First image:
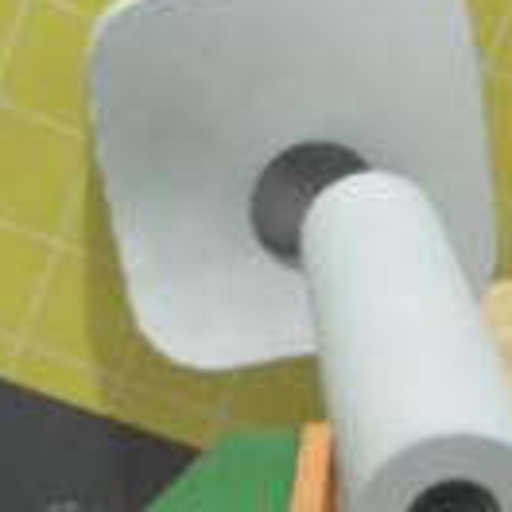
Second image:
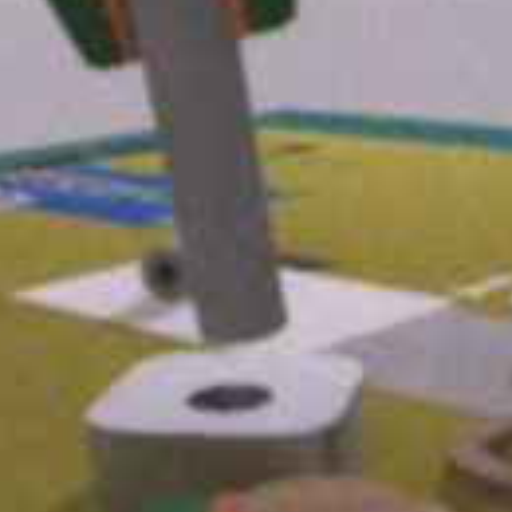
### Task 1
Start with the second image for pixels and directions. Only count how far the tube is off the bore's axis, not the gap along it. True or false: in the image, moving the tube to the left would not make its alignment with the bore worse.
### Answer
True
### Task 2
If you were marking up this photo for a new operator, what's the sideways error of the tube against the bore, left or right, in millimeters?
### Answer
Right, 3.5 mm
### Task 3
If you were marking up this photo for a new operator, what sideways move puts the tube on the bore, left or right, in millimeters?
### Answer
Left, 3.5 mm
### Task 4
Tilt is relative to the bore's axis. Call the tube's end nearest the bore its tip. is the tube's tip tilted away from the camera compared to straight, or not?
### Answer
yes
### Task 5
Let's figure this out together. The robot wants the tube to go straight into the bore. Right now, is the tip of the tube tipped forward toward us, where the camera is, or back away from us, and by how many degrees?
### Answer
Back away from us, 5 degrees.
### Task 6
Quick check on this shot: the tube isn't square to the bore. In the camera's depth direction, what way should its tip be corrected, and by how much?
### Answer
Toward the camera, 5°
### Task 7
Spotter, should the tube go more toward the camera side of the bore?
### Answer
No
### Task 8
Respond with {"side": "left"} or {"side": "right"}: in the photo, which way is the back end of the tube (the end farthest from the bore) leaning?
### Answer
{"side": "left"}
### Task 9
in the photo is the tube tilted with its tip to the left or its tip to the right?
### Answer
right
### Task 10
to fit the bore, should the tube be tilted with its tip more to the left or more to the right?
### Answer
left
